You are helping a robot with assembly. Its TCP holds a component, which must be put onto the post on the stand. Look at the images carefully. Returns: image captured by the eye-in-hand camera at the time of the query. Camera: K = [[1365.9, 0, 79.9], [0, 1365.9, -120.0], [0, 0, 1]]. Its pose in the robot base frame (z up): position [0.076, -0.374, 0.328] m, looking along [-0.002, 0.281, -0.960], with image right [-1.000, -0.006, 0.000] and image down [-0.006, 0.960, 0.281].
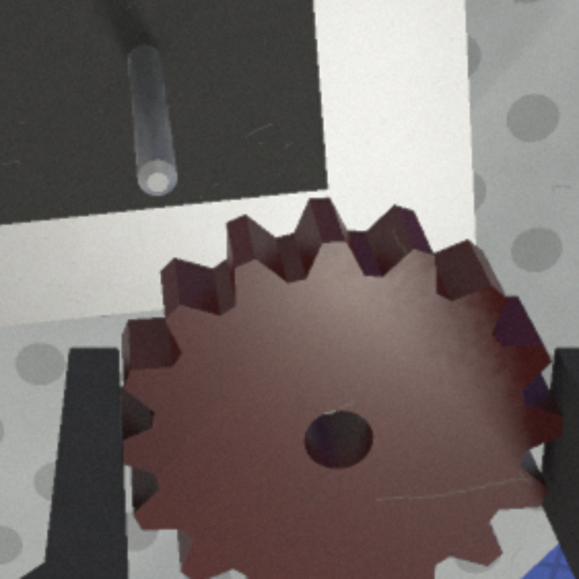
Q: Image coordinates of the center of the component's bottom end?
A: [324, 386]
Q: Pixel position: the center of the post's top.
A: [157, 182]
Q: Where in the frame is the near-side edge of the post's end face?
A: [156, 173]
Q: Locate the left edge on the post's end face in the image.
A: [147, 184]
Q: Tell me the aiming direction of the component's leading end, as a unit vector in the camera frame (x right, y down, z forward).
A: [0.00, -0.28, 0.96]
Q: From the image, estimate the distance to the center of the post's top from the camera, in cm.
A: 23.8 cm
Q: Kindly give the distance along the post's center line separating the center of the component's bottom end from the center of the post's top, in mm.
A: 72 mm
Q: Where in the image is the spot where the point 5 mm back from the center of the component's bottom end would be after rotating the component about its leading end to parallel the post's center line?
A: [331, 414]
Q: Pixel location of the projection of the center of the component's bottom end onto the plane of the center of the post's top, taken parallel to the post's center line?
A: [250, 112]
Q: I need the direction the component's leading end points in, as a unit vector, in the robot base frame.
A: [0.00, 0.00, -1.00]
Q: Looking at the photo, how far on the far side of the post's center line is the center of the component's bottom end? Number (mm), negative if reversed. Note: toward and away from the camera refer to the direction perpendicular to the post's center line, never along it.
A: -10
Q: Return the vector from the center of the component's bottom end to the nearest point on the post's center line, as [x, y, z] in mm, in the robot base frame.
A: [15.2, 13.2, 0.0]
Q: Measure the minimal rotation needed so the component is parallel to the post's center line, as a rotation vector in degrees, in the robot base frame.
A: [0, 0, 0]
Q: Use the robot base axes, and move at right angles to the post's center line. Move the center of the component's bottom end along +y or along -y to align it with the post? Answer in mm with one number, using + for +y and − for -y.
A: +13
